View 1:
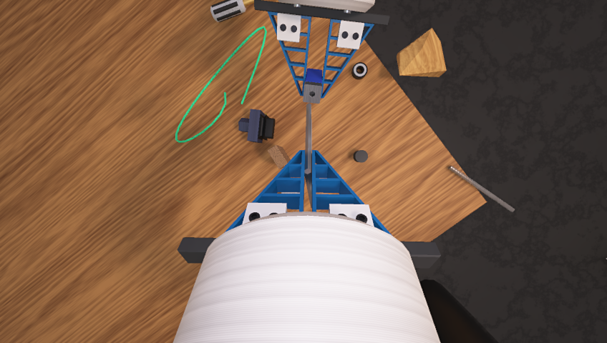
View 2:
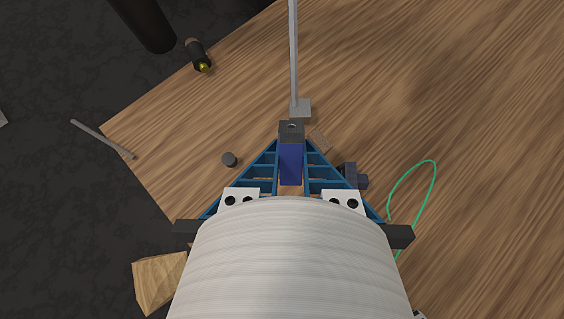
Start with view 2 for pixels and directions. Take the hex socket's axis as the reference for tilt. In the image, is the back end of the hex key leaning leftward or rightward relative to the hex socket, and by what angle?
Leftward, 2°
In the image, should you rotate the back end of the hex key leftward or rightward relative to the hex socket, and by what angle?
Rightward, 2°
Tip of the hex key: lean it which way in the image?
Left
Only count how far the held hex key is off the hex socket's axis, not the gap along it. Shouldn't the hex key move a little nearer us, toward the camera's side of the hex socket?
Yes
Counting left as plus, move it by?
2 mm
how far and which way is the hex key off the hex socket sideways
2 mm right
